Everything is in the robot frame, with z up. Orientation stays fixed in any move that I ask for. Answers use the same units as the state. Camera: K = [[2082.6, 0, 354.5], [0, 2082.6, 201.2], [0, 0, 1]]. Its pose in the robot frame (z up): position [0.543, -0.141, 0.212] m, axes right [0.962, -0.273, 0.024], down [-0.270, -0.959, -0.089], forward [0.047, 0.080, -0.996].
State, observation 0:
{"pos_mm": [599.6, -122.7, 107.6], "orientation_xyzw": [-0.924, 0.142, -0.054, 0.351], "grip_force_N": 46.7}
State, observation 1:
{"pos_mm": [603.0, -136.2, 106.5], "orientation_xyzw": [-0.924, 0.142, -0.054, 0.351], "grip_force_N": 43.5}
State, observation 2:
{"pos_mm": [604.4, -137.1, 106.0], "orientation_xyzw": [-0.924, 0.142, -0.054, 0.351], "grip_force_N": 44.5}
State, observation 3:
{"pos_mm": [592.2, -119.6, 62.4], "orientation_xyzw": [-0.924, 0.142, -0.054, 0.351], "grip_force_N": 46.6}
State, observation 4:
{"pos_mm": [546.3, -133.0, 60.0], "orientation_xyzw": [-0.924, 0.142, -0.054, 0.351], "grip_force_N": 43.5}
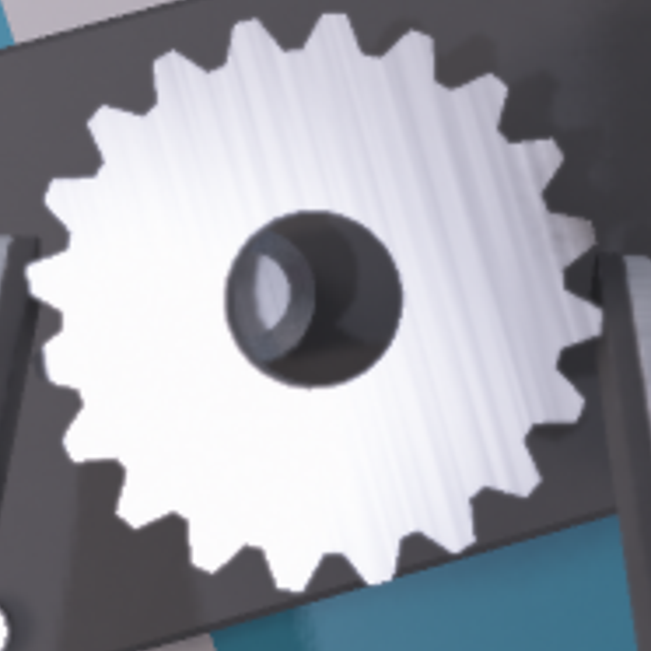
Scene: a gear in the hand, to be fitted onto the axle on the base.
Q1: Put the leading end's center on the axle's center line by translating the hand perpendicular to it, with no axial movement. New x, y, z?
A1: [541.2, -131.1, 60.0]

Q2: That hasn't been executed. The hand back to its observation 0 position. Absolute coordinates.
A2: [599.6, -122.7, 107.6]
